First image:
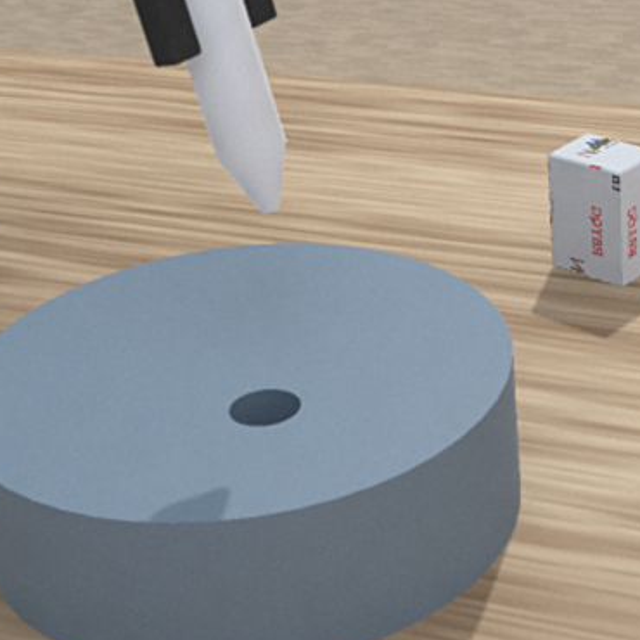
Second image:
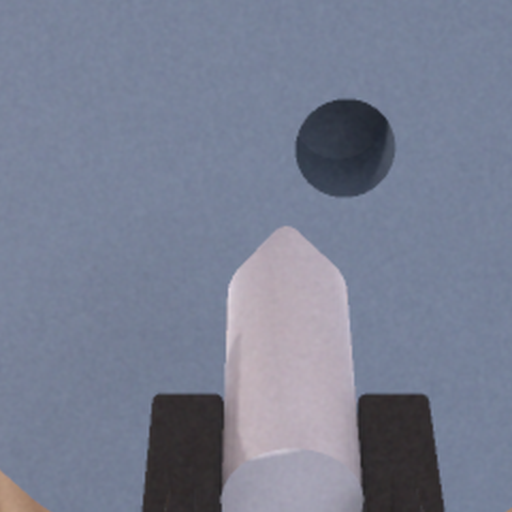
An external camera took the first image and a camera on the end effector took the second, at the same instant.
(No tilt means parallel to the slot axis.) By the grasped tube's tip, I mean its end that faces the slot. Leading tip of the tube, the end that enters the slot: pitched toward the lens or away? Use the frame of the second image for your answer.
Toward the lens

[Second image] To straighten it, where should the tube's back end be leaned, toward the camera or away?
It should be leaned toward the camera.

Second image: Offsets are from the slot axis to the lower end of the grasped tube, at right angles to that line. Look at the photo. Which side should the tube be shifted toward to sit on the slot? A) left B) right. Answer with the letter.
B

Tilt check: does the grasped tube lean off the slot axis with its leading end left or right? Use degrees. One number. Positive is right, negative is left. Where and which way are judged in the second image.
1

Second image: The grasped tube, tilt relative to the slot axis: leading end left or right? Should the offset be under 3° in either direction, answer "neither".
neither
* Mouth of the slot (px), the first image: (264,407)
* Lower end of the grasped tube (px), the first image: (270,209)
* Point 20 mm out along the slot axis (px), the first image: (253,328)
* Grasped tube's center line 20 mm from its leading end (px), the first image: (242,121)
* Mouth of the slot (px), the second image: (345,149)
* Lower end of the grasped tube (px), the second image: (286,238)
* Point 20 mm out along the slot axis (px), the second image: (351,185)
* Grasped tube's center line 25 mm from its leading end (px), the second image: (288,352)
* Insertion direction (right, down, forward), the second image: [0.00, -0.46, 0.89]
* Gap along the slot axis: 44 mm
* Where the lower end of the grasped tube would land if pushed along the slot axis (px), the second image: (283,149)
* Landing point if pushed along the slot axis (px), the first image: (294,387)

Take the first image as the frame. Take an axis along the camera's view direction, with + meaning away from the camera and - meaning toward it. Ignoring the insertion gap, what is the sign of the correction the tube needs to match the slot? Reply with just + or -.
-

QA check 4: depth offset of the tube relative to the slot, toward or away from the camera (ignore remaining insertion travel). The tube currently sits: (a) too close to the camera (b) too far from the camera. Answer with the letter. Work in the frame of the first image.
b

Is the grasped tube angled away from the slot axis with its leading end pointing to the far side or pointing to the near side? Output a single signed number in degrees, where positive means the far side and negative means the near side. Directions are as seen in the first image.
-10

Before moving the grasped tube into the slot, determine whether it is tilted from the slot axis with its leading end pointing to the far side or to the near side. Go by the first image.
Near side
